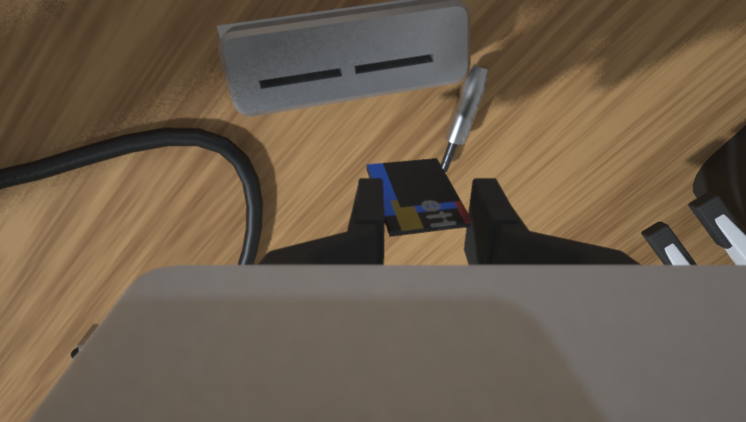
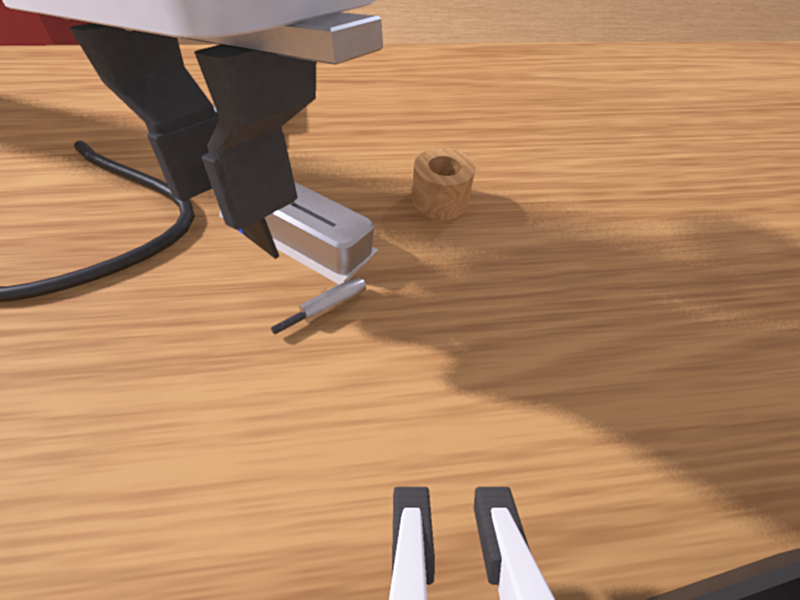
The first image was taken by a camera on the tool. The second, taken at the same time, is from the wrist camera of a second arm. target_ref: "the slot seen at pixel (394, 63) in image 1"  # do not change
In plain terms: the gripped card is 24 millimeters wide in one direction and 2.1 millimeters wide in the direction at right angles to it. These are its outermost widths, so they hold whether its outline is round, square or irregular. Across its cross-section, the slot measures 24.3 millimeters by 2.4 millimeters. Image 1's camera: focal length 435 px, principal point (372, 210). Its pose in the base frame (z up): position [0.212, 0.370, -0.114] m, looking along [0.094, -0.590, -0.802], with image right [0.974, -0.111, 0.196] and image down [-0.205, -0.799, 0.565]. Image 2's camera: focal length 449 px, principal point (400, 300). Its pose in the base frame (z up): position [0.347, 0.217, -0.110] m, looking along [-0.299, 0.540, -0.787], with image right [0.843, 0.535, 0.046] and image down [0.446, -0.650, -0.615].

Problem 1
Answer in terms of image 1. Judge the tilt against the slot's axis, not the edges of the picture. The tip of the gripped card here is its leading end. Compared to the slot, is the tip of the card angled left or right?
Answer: Left.
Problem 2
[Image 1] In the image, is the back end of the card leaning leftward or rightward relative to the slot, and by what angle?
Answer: Rightward, 2°
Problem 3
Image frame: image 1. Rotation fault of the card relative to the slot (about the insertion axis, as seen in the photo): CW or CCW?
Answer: CW
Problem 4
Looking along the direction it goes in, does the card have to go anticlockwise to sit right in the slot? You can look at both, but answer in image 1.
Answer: Yes
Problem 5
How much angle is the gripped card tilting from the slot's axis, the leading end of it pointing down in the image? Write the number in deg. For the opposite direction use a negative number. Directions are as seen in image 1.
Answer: -13
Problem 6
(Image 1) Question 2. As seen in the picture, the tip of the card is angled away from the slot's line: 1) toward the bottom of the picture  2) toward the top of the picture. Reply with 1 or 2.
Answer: 2
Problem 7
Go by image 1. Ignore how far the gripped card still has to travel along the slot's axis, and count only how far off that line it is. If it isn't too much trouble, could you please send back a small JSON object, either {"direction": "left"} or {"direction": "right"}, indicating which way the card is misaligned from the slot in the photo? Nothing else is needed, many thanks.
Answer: {"direction": "right"}
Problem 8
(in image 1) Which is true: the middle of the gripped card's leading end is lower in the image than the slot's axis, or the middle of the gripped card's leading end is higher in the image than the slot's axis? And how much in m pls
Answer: lower, 0.0311 m
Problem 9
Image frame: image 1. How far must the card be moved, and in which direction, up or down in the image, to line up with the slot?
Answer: 31.1 mm up
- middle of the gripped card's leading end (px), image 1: (401, 163)
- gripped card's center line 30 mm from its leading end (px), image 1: (429, 224)
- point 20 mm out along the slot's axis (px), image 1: (412, 78)
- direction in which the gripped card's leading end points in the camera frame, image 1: [-0.21, -0.65, 0.73]
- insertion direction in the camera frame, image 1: [-0.19, -0.48, 0.86]
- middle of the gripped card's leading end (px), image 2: (257, 242)
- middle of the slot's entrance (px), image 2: (313, 214)
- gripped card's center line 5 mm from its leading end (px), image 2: (253, 234)
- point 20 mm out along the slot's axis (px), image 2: (311, 173)
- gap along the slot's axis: 0.0034 m
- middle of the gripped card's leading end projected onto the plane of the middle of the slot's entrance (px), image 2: (258, 249)
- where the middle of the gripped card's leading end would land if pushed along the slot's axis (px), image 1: (399, 159)
